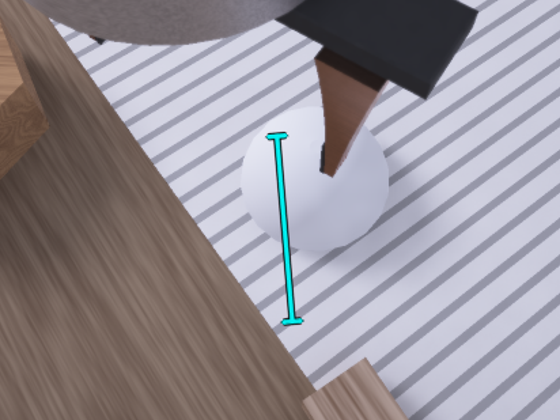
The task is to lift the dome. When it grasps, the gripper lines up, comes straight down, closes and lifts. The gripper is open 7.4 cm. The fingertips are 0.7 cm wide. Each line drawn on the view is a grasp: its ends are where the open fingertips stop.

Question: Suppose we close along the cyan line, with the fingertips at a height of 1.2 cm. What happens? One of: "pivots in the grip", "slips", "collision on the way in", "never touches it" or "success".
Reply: collision on the way in
